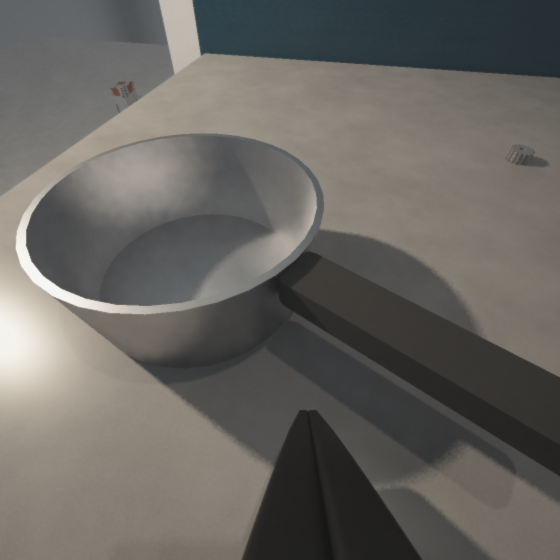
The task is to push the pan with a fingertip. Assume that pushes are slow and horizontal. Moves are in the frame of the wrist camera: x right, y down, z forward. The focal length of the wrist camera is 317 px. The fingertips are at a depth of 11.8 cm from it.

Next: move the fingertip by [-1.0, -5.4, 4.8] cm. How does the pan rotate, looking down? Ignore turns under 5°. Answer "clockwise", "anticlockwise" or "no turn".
anticlockwise

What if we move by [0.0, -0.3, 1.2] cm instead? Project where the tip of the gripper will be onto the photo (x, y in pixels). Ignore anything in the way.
[303, 400]

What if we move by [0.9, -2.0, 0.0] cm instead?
[333, 366]

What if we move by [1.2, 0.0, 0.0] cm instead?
[339, 421]

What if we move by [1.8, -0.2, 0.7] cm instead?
[352, 408]
